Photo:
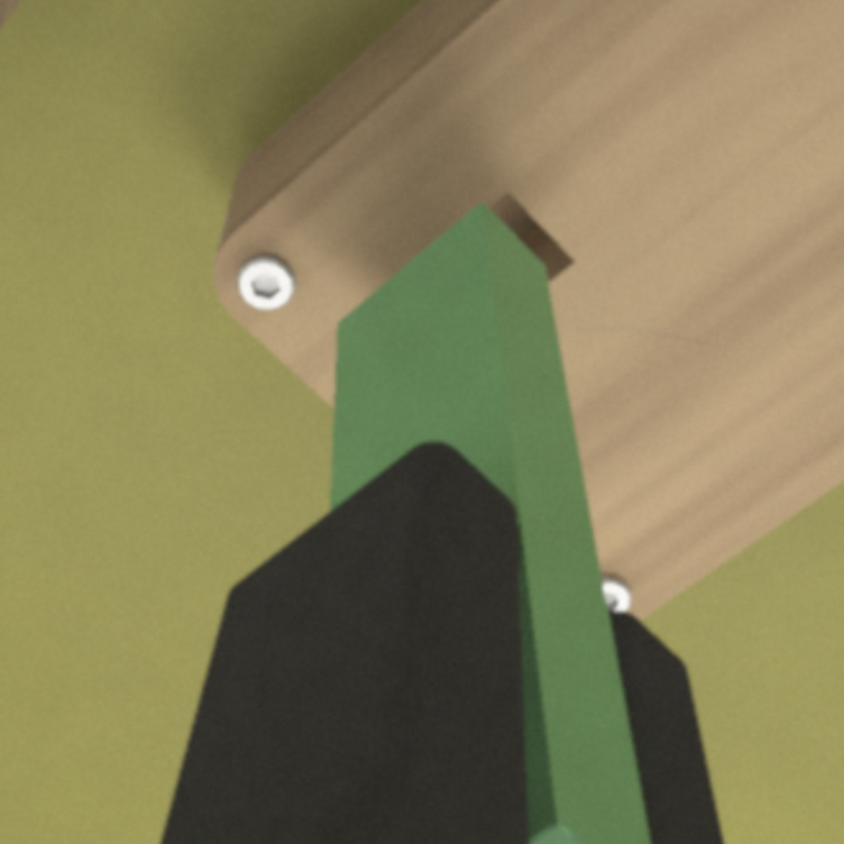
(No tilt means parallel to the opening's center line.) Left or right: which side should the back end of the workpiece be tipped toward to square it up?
Left
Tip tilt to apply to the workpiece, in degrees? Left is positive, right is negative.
-2°
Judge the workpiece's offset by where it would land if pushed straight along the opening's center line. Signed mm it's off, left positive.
2.6 mm
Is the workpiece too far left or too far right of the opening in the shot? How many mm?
Left, 2.6 mm
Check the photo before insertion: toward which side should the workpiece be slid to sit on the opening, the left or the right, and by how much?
The right, 2.6 mm
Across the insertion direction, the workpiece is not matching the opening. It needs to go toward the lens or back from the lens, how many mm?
Back from the lens, 3.1 mm.
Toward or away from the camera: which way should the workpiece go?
Away from the camera
